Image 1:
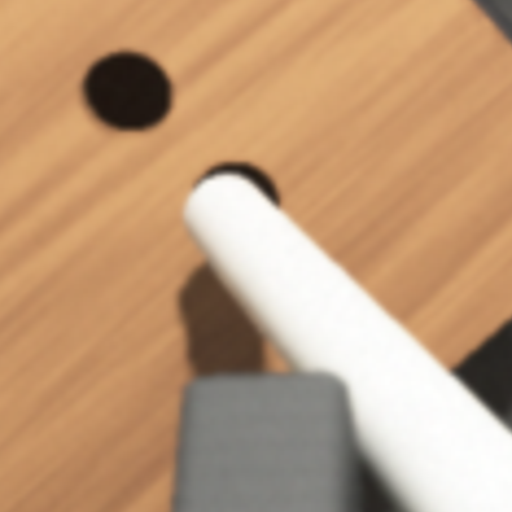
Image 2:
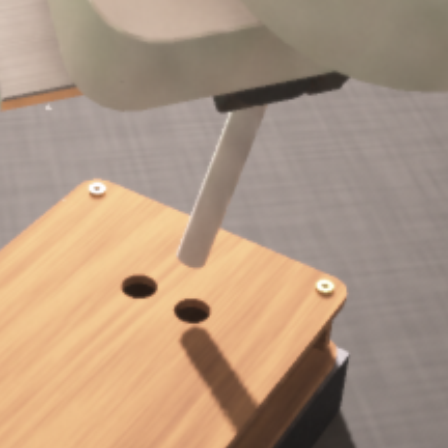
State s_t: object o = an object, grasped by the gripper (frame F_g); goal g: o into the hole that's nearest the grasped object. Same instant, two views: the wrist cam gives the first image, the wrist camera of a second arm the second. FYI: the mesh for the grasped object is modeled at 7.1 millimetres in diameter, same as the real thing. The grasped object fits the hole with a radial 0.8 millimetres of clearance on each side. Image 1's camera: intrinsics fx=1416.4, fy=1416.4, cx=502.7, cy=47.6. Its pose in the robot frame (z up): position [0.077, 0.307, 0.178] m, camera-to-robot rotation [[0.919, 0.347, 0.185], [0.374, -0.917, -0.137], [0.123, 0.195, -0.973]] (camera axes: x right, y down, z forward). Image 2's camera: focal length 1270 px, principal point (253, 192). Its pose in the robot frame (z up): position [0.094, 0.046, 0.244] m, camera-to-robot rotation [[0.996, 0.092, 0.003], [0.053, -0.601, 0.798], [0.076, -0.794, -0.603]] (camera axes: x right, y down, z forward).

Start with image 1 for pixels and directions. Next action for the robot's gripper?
Swing the object's tail end 16° left and 6° farther from the camera, pivoting on its tip. Shift the object 0.7 mm right and 3.0 mm farther from the camera. Then push it straight in.
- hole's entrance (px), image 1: (234, 203)
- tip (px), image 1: (224, 215)
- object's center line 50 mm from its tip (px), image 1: (422, 437)
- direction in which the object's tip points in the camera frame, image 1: [-0.40, -0.14, 0.90]
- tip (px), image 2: (191, 259)
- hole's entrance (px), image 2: (192, 310)
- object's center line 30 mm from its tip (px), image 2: (233, 148)
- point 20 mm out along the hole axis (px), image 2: (196, 244)
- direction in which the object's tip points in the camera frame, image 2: [-0.33, 0.82, 0.46]
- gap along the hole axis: 13.2 mm
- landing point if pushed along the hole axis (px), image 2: (188, 302)
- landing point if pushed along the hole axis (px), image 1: (233, 173)
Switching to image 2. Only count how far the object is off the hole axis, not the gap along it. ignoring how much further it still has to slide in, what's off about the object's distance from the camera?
it's too far
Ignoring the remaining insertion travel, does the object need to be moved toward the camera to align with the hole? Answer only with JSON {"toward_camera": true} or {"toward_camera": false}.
{"toward_camera": true}
